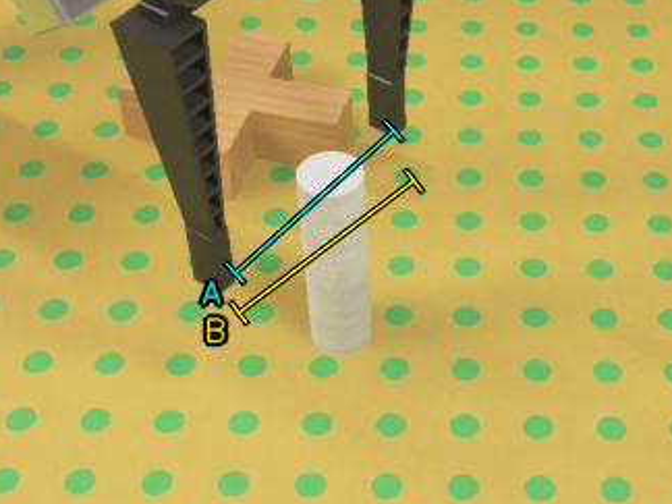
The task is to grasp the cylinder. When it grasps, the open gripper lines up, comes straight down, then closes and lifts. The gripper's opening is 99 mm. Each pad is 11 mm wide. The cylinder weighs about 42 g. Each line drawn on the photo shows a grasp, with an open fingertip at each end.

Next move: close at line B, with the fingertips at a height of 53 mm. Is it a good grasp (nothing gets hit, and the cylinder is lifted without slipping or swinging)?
Yes
